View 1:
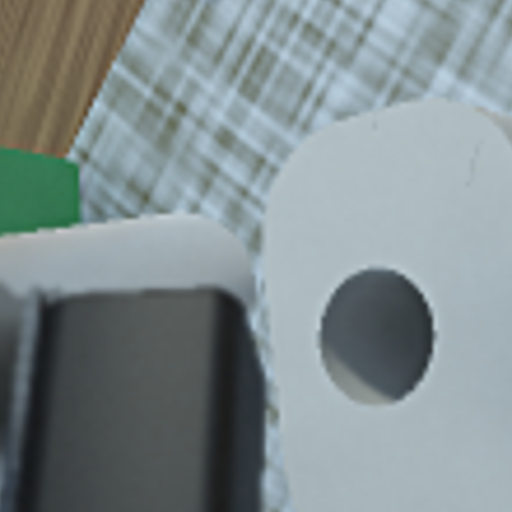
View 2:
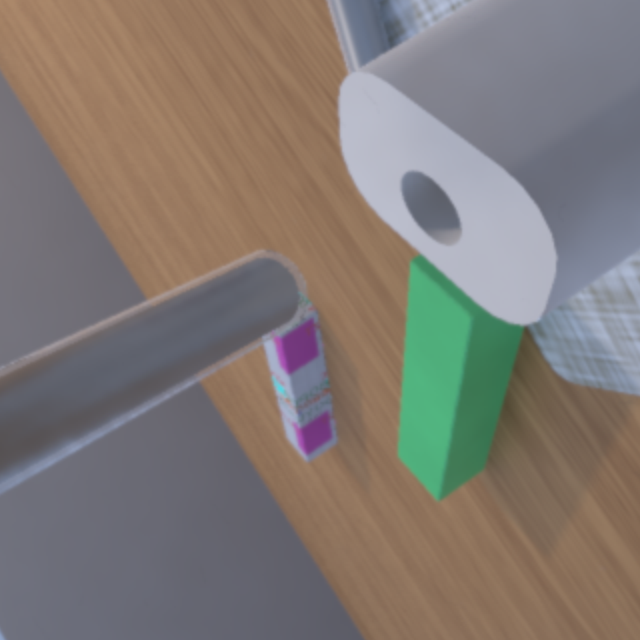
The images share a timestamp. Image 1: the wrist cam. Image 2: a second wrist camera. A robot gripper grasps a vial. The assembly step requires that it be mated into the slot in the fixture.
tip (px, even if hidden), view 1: [184, 286]
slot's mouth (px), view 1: [375, 337]
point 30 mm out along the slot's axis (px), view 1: [170, 320]
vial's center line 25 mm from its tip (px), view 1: [119, 309]
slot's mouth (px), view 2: [430, 208]
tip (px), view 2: [276, 287]
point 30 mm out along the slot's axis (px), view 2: [273, 309]
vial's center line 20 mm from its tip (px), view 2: [187, 333]
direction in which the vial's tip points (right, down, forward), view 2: [0.71, -0.31, 0.64]
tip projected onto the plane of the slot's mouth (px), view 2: [415, 198]
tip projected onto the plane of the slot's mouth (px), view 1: [367, 305]
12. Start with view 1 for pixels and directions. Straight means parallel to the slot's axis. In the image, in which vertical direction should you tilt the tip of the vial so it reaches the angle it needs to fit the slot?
Down
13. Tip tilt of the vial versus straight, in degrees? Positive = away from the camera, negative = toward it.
+31°
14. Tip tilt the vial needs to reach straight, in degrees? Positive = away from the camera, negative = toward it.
-31°
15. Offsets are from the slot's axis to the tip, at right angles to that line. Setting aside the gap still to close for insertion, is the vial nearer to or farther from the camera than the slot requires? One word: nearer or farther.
farther
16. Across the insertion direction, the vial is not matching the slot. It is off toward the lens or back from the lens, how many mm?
Back from the lens, 1.3 mm.
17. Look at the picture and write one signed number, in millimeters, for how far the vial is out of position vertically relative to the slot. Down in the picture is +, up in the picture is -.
-3.0 mm
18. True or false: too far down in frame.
False
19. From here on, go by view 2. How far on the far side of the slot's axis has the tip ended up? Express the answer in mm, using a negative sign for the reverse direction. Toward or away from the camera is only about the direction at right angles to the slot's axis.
2.1
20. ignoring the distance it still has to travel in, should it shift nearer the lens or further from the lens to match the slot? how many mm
nearer the lens, 2.1 mm
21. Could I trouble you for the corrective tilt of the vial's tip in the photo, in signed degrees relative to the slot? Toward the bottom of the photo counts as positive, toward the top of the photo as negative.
-4°
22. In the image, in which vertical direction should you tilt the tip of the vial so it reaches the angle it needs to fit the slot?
Up
